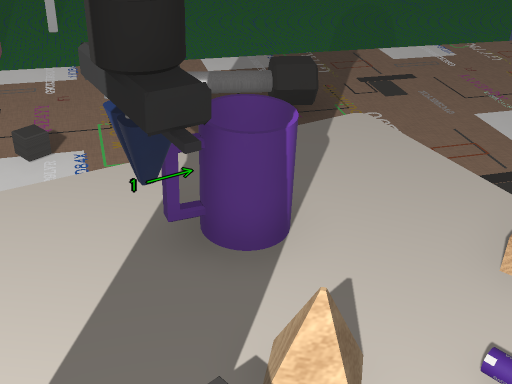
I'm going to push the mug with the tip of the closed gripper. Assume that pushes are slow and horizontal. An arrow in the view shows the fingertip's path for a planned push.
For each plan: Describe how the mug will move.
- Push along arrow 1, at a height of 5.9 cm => It slides along with almost no turn.
